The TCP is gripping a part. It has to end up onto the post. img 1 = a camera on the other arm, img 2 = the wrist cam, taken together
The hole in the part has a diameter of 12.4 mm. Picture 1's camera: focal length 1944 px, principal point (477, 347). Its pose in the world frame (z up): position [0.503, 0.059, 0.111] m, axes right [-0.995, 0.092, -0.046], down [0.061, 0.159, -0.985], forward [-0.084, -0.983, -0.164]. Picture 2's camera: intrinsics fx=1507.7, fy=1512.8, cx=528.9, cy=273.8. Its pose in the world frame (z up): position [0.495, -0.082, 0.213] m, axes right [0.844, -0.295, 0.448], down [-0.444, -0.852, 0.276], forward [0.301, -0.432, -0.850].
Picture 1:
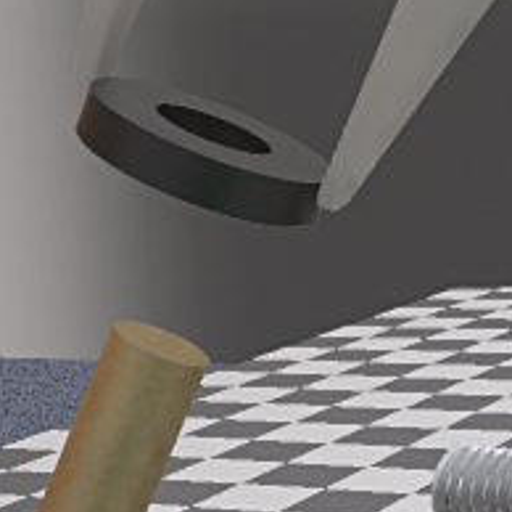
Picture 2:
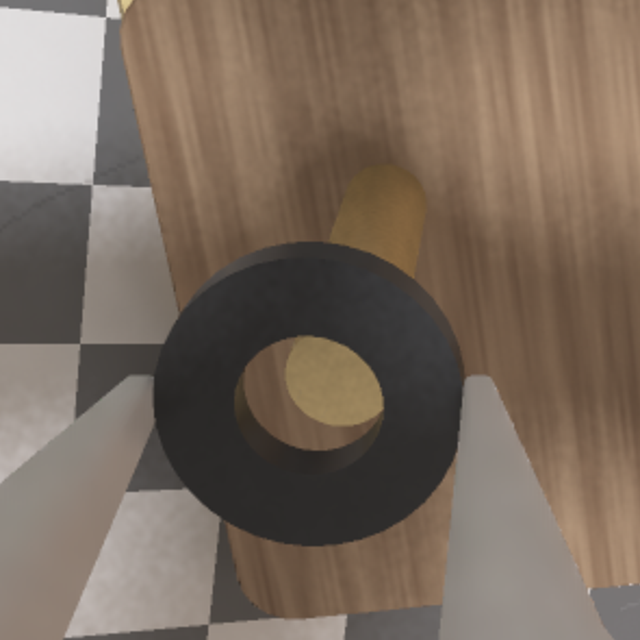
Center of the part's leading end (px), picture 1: (197, 173)
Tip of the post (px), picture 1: (161, 343)
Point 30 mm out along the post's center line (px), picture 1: (267, 85)
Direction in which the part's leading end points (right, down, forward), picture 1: [-0.38, 0.89, 0.26]
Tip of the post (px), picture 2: (340, 376)
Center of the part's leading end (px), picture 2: (315, 384)
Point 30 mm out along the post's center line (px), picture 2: (299, 533)
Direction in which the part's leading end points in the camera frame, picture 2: [-0.02, -0.30, 0.95]
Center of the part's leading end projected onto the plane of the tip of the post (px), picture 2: (341, 296)
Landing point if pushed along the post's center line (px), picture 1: (125, 350)
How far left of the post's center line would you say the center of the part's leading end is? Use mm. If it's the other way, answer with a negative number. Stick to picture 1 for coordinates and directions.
3
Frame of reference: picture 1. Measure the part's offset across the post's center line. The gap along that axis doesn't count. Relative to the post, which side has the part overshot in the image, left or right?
Left
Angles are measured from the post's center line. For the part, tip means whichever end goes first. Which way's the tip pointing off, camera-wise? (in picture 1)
Away from the camera.
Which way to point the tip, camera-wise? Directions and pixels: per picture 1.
Toward the camera.
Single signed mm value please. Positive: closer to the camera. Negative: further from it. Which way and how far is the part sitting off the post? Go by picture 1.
8
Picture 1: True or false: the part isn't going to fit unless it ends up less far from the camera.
False
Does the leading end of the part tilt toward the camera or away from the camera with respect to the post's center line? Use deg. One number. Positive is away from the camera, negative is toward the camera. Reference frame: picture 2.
4
